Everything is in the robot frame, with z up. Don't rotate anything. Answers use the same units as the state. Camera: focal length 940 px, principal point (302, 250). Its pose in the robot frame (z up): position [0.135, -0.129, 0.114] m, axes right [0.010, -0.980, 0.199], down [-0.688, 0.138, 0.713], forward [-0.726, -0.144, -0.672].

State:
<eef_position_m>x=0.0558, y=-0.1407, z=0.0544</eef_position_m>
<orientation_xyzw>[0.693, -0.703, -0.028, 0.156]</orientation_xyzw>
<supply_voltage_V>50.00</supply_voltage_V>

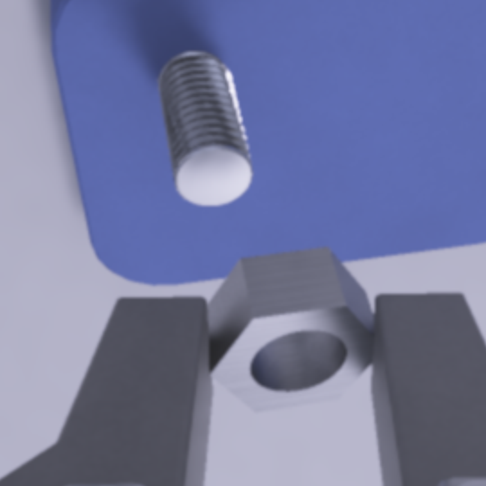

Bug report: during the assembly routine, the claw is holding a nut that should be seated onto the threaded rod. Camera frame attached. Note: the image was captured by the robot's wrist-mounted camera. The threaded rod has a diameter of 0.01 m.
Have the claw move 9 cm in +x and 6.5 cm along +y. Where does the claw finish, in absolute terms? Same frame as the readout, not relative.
x=0.1458, y=-0.0757, z=0.0544
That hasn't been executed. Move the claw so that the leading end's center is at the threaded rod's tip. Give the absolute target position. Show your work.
Now at x=0.0558, y=-0.1407, z=0.0544
Move by x=0.0013, y=0.0049, z=-0.0198
x: 0.0558 + 0.0013 = 0.0571
y: -0.1407 + 0.0049 = -0.1358
z: 0.0544 - 0.0198 = 0.0346
Final answer: x=0.0571, y=-0.1358, z=0.0346
